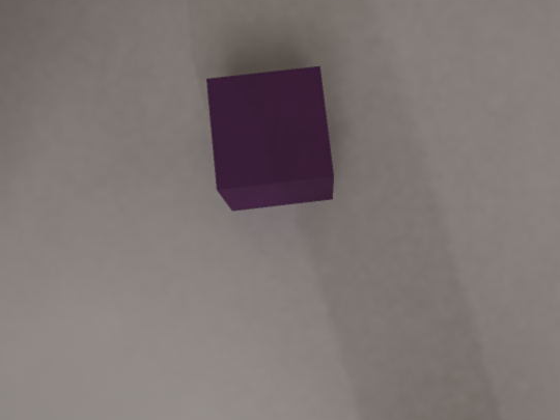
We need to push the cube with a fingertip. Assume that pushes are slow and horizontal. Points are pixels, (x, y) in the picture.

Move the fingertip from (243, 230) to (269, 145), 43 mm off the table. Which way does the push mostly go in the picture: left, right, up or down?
up

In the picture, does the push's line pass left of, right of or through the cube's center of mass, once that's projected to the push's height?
Through it

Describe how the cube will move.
It slides along with almost no turn.
